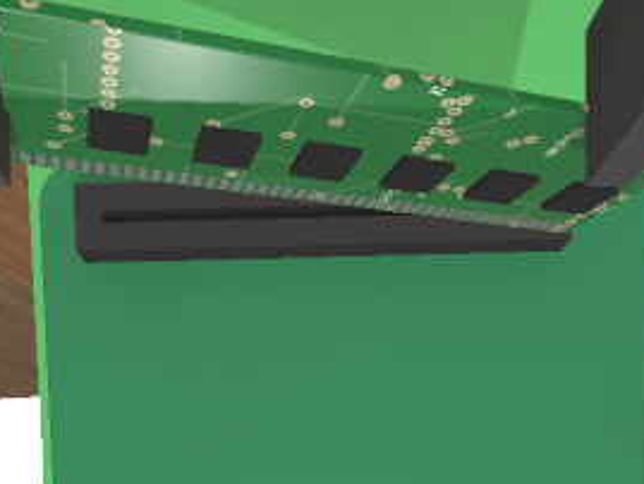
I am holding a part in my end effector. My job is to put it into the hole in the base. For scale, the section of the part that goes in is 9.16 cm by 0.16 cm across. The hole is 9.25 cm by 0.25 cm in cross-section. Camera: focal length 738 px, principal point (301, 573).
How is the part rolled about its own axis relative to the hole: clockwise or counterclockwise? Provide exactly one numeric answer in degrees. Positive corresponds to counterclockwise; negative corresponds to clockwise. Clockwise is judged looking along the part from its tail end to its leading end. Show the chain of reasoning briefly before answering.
Across its leading end, its midline runs from (31, 160) to (554, 227)
Matched to the hole, that would run from (31, 168) to (554, 221)
So it's rolled about 1° clockwise
Answer: -1

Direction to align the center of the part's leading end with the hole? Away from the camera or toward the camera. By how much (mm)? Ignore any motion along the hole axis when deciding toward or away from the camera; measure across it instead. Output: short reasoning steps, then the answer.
Leading end at (321, 197), hole at (324, 211)
Gap along the axis ≈ 36.5 mm
Pushed straight in, it lands at (313, 276)
Its miss has a component of 66.2 px toward the camera
Scale that way ≈ 4.91 px/mm
Offset = 66.2 / 4.91 = 13.5 mm
Answer: 13.5 mm away

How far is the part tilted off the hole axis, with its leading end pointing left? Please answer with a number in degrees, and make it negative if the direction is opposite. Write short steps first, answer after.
Leading end at (321, 197)
30 mm back along its center line: (399, 96)
If it were straight, that would be at (331, 83)
The difference has a component of 69.2 px right
At about 8.32 px/mm, that's 69.2 / 8.32 = 8.3 mm
Its tail end leans asin(8.3 / 30) = 16° that way, so its leading end points left
Answer: +16
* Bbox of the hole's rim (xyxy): [108, 199, 538, 222]
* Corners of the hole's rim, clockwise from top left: (108, 210), (538, 199), (538, 212), (108, 222)
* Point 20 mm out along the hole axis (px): (329, 163)
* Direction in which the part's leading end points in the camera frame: [-0.29, -0.08, 0.95]
